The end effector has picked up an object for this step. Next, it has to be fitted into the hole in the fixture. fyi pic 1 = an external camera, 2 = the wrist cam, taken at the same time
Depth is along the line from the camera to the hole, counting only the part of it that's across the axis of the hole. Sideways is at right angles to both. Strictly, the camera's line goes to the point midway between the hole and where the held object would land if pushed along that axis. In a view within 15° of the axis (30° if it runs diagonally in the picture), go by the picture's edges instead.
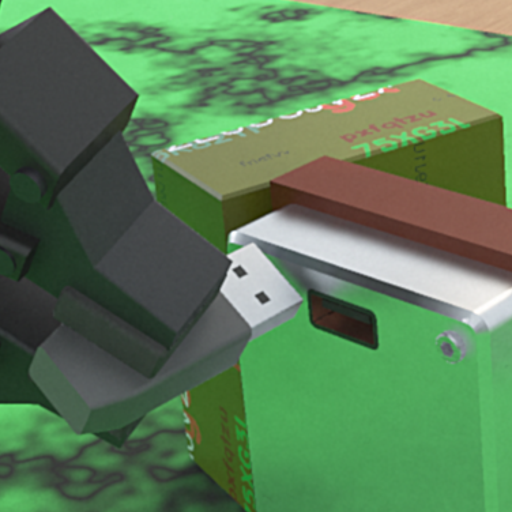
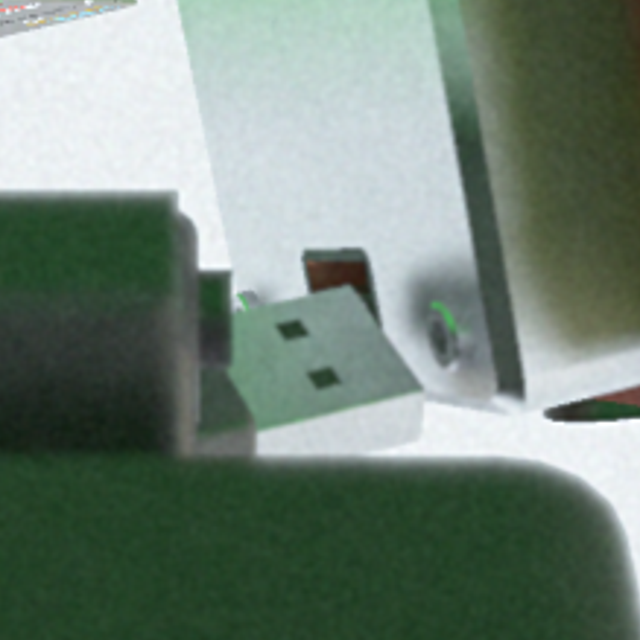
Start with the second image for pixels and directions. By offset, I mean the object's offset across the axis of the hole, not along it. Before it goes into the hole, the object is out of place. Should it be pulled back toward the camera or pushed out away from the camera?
Pushed out
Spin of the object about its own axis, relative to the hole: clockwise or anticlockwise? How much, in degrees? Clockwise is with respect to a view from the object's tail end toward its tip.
Clockwise, 35 deg
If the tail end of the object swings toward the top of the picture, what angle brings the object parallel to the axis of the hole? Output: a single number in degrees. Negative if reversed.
0
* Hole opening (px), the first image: (342, 319)
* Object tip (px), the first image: (274, 279)
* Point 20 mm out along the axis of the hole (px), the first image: (242, 375)
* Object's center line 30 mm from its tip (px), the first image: (116, 361)
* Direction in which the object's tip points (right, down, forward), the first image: [0.66, -0.31, 0.69]
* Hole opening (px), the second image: (340, 292)
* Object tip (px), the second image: (386, 360)
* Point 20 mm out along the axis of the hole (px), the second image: (75, 354)
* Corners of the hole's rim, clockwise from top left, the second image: (305, 260), (365, 259), (378, 327), (318, 322)
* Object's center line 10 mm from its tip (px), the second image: (245, 395)
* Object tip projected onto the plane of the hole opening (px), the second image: (414, 354)
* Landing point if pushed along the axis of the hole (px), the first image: (283, 274)
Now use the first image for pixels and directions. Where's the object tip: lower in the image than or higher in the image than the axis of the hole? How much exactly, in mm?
Higher, 9.9 mm
